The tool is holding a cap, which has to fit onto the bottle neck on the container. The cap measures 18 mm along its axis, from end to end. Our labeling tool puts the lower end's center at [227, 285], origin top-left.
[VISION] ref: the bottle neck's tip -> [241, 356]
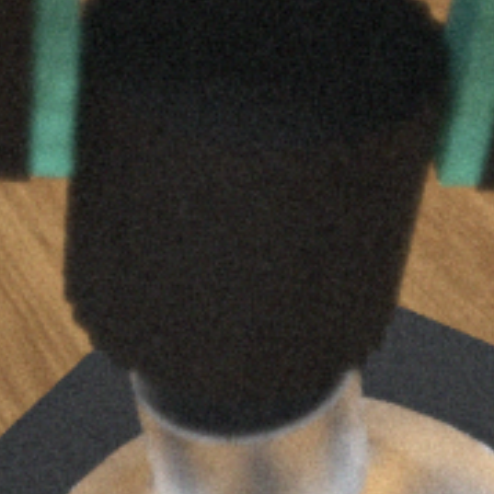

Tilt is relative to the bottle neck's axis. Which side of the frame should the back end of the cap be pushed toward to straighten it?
Left
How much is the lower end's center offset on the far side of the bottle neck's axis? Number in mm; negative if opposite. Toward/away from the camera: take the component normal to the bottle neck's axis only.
0.0
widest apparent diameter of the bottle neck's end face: 227 px
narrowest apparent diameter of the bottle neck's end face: 159 px
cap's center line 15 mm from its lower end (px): [256, 78]
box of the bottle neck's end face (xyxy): [130, 279, 356, 441]
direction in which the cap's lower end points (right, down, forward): [-0.01, 0.72, 0.70]
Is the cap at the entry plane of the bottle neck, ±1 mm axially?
no
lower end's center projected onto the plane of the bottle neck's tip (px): [240, 357]
